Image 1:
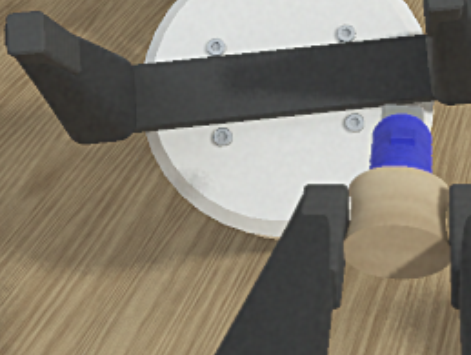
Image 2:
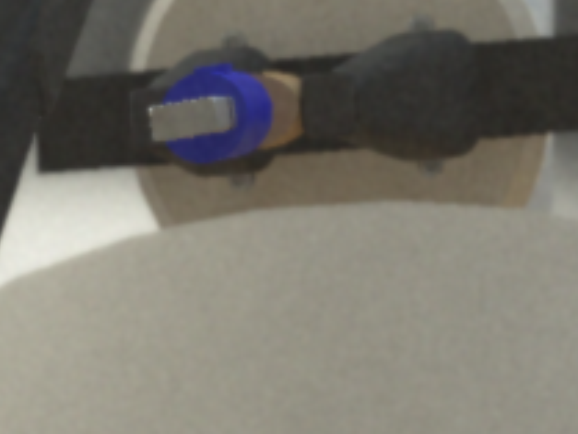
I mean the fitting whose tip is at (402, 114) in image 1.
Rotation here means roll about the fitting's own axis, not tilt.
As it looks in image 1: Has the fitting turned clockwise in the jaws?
yes
